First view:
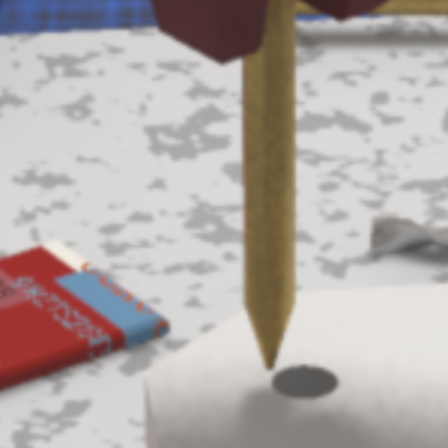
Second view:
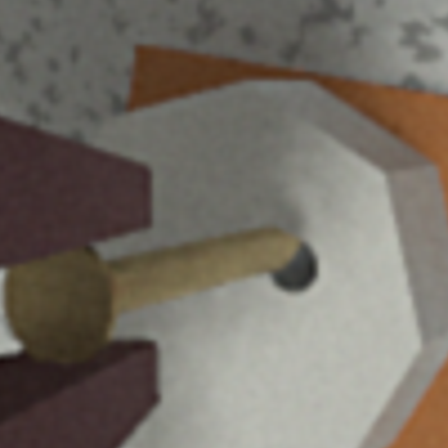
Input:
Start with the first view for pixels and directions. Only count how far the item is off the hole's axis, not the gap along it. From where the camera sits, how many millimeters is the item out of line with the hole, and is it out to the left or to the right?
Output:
4 mm, to the left
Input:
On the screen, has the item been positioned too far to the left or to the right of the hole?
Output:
It has been positioned too far to the left.
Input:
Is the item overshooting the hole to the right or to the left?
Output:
left
